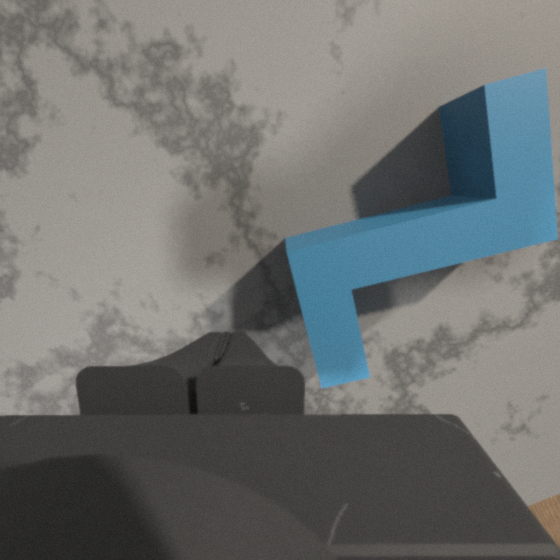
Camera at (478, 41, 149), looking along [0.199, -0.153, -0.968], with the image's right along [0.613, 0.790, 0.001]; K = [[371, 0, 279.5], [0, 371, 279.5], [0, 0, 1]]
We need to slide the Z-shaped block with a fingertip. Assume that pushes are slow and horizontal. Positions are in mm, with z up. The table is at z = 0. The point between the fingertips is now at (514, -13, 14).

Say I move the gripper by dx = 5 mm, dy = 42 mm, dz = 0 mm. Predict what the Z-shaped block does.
It slides along with almost no turn.
